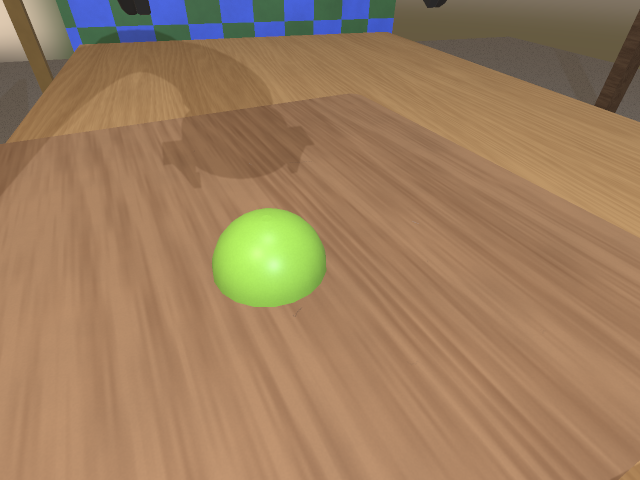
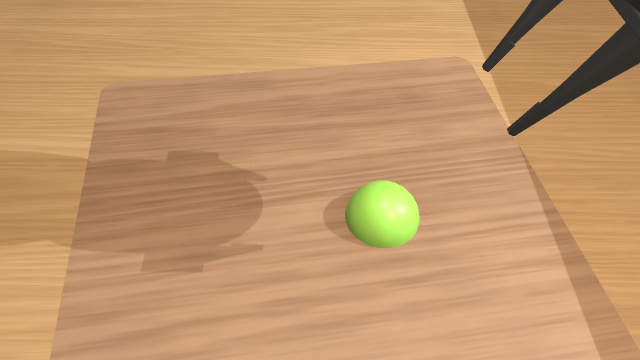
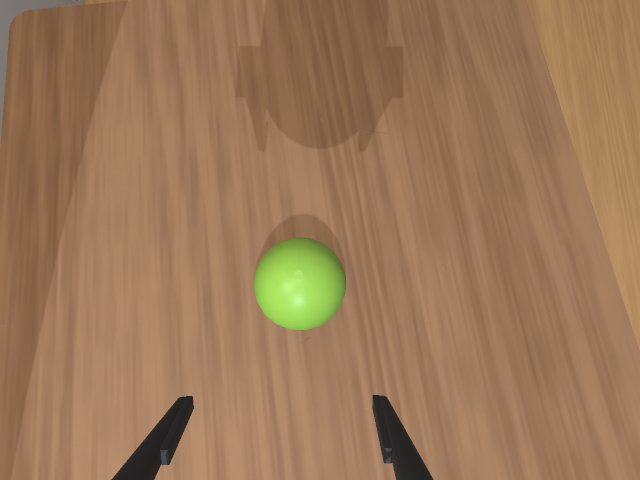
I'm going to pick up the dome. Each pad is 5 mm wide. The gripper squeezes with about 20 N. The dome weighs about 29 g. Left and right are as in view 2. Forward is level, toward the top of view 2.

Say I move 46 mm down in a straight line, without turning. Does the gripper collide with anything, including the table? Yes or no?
No
